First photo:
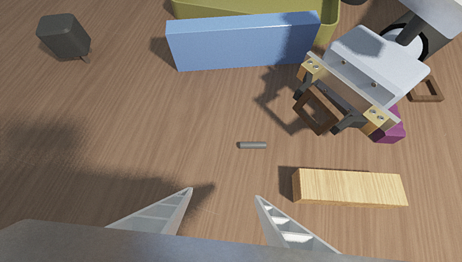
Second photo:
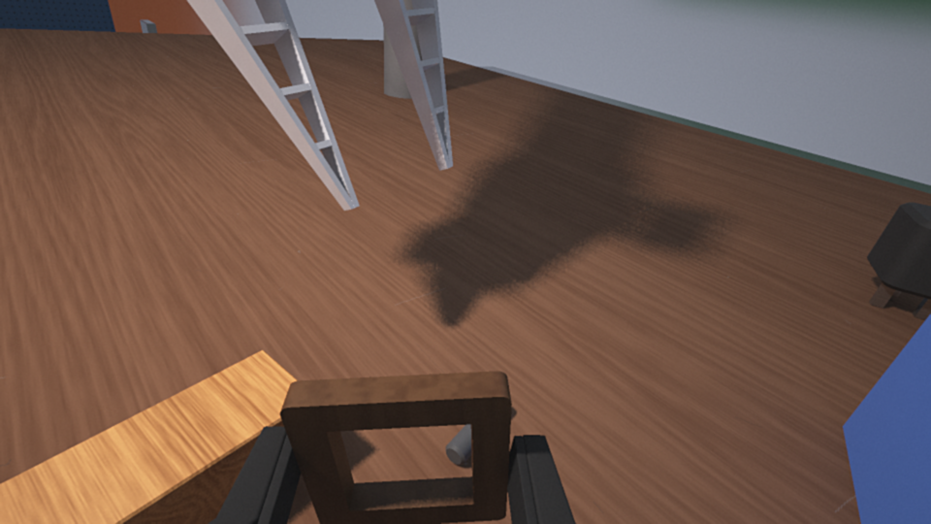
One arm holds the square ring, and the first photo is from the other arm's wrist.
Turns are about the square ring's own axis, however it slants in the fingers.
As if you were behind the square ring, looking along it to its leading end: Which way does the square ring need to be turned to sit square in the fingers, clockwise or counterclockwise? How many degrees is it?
7.6° clockwise

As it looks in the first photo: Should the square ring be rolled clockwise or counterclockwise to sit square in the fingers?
counterclockwise

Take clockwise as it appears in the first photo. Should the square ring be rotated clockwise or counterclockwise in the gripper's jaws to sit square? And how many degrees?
7.6° counterclockwise

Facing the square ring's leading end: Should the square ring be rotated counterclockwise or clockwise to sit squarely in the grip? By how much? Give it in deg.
7.6° counterclockwise
